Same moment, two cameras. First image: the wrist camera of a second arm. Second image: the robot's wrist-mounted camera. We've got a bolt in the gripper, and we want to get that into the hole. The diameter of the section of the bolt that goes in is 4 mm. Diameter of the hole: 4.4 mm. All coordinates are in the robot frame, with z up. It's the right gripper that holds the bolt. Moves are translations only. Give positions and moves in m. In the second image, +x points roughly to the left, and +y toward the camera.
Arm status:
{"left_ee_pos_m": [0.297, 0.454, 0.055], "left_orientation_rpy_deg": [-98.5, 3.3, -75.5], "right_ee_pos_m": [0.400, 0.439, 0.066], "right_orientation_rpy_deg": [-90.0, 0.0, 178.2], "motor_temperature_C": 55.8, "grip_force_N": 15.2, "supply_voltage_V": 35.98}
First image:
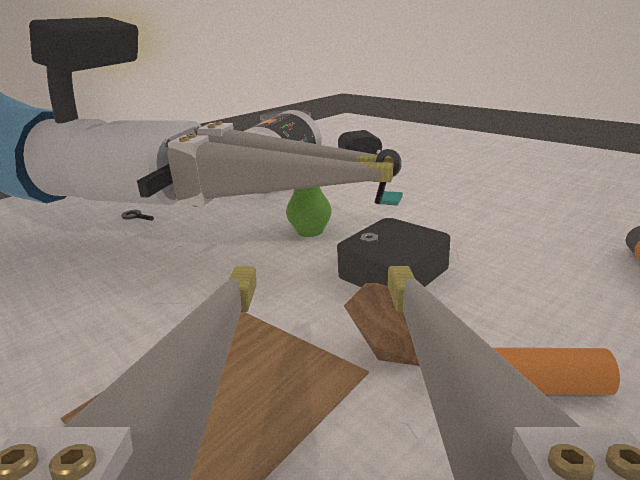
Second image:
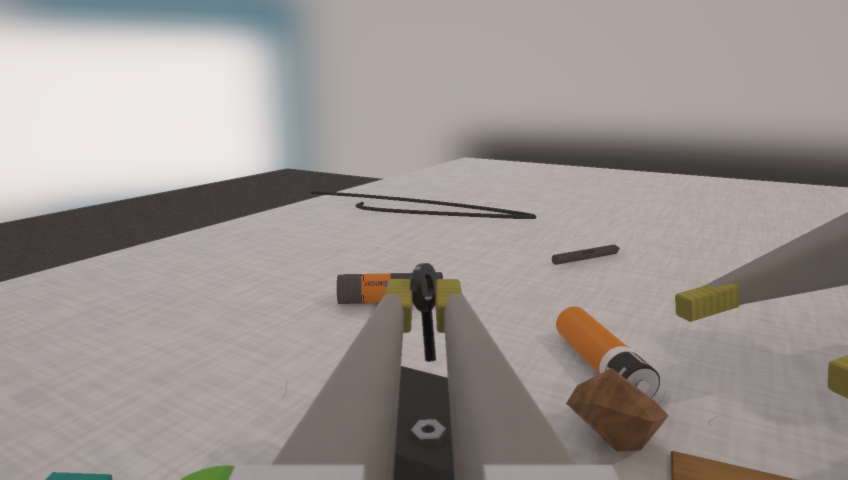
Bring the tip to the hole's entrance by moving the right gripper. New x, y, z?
[0.401, 0.444, 0.044]
